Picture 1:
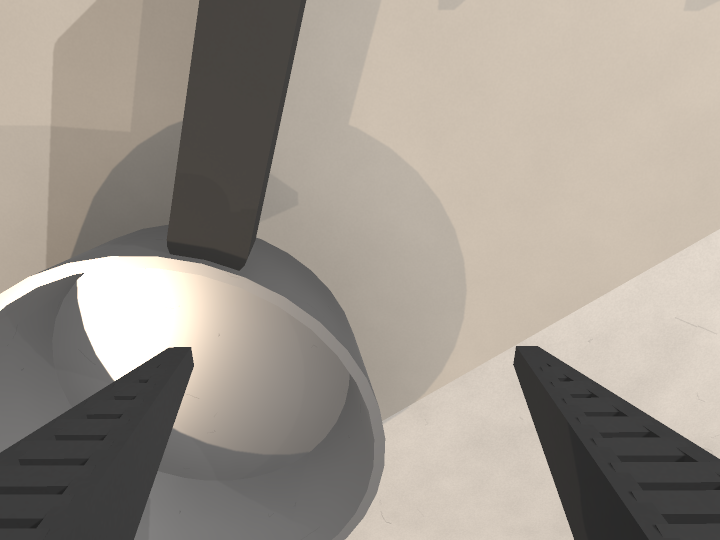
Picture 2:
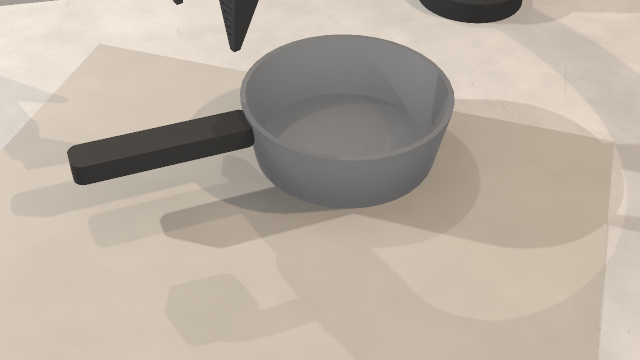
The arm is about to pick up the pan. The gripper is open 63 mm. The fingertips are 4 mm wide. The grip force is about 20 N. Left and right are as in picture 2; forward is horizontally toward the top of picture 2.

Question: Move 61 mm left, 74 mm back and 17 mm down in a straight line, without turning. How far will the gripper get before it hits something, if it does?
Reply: All the way
